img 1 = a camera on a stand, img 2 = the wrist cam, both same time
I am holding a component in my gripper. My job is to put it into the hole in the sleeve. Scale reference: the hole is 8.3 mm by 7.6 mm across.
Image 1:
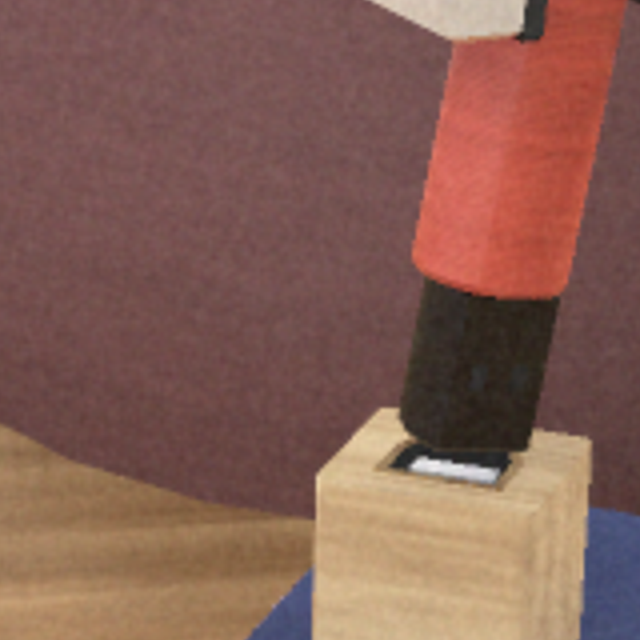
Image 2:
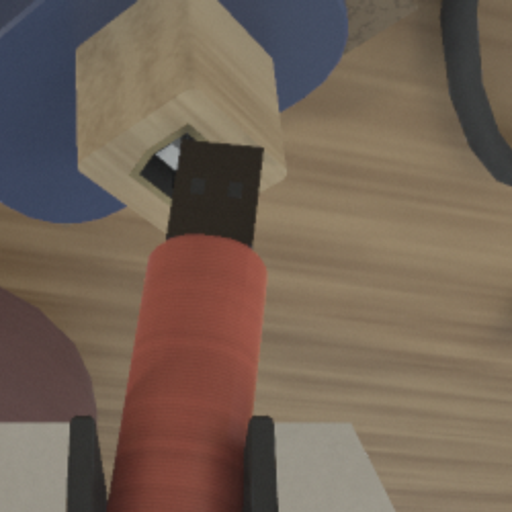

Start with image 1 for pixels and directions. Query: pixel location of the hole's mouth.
[455, 459]
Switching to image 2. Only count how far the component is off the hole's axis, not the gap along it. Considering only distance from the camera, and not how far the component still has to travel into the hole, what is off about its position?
It is too close to the camera
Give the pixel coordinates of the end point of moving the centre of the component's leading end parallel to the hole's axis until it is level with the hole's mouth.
[218, 134]
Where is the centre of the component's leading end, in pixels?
[221, 167]
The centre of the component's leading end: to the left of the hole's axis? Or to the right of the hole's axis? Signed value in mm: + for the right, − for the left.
4
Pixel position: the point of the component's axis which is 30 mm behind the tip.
[184, 436]
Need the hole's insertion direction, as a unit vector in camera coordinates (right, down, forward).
[-0.05, -0.92, 0.39]
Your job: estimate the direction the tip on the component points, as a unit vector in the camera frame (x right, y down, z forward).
[0.13, -0.91, 0.39]
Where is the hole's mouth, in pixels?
[183, 170]
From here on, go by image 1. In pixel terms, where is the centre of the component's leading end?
[455, 436]
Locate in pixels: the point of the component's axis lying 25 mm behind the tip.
[524, 101]
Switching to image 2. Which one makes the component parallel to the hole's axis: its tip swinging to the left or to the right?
Left
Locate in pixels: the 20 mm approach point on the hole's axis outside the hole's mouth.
[195, 332]
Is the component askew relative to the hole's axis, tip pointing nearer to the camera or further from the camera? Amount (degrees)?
Further, 0.9°
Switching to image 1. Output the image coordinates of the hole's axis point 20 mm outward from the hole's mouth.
[467, 201]
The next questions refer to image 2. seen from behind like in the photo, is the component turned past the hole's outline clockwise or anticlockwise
anticlockwise
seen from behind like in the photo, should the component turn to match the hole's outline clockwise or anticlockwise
clockwise
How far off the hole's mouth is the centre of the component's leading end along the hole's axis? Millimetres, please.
4 mm
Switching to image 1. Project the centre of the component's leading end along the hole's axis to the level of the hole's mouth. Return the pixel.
[452, 490]
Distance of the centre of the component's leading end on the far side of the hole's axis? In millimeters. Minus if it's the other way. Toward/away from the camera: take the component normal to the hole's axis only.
-6
